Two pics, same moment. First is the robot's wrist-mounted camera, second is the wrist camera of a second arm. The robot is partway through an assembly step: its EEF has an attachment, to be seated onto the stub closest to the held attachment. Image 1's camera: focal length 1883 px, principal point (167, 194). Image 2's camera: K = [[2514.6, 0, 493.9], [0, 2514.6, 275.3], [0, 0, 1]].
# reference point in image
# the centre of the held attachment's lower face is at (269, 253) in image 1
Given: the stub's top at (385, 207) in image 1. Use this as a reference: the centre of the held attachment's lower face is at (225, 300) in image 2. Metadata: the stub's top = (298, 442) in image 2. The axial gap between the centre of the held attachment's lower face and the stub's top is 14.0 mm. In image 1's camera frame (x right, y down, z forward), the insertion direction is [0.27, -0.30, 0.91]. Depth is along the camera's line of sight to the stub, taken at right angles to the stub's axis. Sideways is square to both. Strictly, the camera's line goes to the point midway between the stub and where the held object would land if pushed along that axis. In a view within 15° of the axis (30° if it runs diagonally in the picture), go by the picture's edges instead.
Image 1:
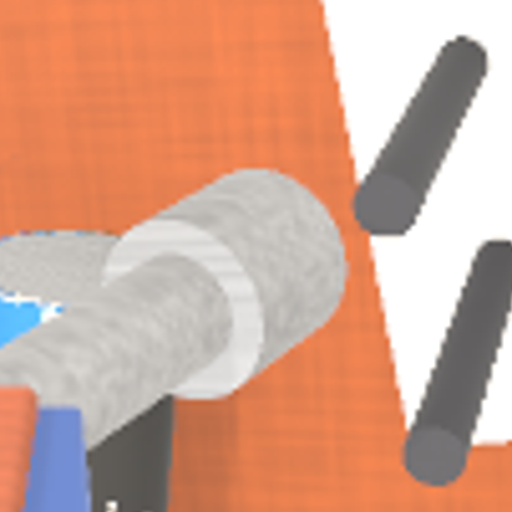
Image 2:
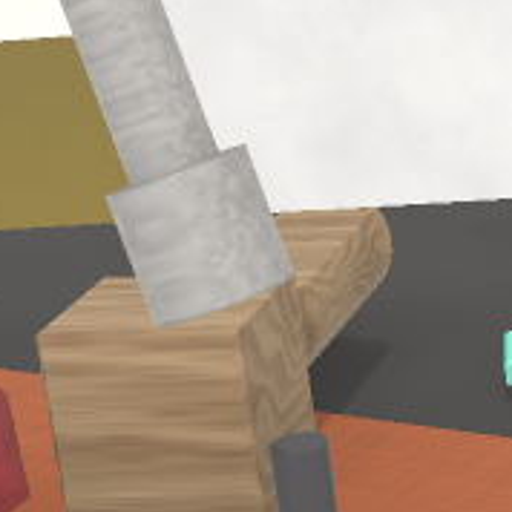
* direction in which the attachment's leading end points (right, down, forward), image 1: [0.54, -0.29, 0.79]
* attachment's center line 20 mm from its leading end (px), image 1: (136, 339)
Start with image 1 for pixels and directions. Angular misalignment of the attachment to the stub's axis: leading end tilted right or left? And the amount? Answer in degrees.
14° right
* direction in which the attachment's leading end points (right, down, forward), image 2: [0.34, 0.93, 0.12]
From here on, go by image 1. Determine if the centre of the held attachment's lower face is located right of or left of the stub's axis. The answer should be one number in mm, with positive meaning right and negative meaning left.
-6.5
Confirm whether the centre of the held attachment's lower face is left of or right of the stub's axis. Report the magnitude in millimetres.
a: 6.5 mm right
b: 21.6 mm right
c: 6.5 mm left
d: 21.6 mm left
c
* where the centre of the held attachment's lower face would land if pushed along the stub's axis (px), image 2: (244, 432)
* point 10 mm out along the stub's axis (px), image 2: (285, 347)
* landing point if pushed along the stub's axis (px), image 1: (304, 200)
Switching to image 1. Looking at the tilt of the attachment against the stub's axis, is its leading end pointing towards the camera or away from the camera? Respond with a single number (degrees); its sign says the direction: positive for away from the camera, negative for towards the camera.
-10
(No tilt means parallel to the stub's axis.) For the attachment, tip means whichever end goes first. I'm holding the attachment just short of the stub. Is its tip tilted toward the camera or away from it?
Toward the camera.
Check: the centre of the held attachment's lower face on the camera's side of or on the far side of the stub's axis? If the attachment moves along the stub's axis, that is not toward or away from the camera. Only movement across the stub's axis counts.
far side
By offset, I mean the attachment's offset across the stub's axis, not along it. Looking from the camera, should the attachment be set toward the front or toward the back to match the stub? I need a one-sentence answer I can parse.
It should be set toward the front.
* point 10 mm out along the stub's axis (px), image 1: (365, 244)
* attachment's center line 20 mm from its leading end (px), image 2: (153, 111)
